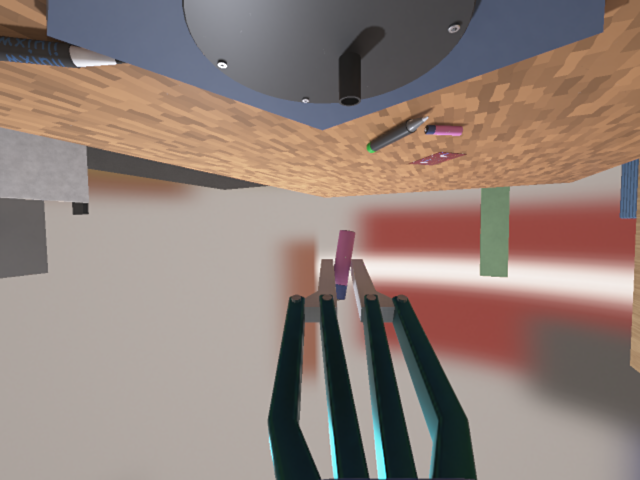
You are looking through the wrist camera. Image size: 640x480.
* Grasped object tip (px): (347, 231)
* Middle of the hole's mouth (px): (349, 101)
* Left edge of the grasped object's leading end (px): (340, 229)
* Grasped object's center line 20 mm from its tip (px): (342, 261)
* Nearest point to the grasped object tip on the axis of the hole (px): (350, 231)
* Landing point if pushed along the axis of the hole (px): (346, 105)
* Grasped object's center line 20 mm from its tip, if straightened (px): (347, 261)
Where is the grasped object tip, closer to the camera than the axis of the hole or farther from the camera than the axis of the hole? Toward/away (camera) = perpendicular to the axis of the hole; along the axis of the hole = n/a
Farther
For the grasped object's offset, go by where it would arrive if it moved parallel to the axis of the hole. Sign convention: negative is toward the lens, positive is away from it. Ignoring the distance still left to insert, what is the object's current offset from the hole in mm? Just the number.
5.5
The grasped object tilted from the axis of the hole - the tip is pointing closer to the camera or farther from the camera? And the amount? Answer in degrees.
7° farther
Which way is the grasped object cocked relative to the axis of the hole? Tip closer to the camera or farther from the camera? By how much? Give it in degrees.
7° farther
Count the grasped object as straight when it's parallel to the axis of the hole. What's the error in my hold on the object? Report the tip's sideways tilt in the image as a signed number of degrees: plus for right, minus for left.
9°
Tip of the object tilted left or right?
Right
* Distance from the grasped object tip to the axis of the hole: 5.8 mm
